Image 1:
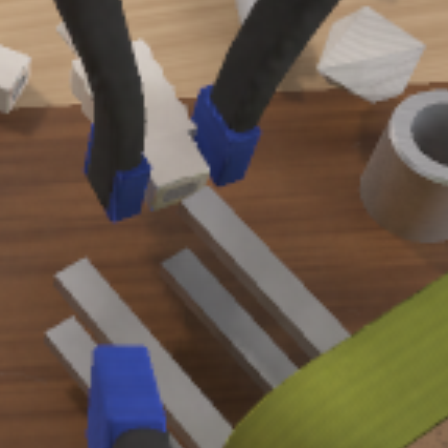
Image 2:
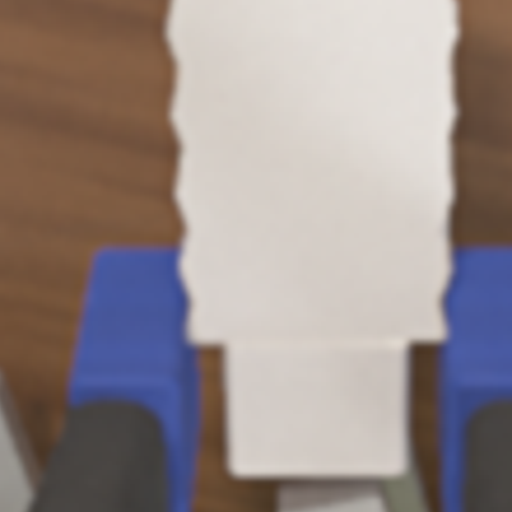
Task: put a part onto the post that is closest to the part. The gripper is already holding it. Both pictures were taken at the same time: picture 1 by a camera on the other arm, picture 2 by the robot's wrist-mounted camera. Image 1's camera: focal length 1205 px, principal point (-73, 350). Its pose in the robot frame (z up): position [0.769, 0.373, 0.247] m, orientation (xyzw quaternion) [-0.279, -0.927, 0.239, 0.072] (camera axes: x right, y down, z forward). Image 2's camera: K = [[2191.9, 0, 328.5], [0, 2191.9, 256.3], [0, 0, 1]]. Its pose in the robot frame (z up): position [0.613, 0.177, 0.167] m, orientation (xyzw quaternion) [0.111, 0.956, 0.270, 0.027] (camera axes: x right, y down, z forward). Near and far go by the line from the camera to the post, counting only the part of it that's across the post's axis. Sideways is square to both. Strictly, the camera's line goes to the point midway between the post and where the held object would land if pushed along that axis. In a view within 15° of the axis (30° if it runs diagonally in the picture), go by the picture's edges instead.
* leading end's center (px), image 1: (180, 191)
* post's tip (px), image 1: (192, 199)
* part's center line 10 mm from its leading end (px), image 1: (160, 156)
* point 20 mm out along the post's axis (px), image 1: (135, 137)
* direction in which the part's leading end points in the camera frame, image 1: [0.36, 0.83, -0.43]
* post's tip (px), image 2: (328, 489)
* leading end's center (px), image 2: (319, 438)
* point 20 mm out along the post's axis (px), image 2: (265, 272)
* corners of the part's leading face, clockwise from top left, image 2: (235, 401), (404, 400), (406, 476), (229, 477)
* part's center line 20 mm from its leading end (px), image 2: (315, 213)
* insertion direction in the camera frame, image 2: [0.23, 0.83, 0.51]
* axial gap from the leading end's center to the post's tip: 4 mm
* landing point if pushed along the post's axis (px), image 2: (330, 476)
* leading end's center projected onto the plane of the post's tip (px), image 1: (191, 203)
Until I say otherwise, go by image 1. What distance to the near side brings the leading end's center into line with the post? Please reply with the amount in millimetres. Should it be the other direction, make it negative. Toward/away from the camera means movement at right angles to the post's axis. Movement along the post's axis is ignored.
1
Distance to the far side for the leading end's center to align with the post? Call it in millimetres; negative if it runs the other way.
-1
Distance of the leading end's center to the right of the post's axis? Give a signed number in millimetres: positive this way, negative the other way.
-1
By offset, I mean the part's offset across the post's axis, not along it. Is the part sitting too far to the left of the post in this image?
Yes
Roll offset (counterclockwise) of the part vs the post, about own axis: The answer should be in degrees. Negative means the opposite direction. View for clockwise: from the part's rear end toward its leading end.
-1.2
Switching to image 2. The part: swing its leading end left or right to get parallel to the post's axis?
right
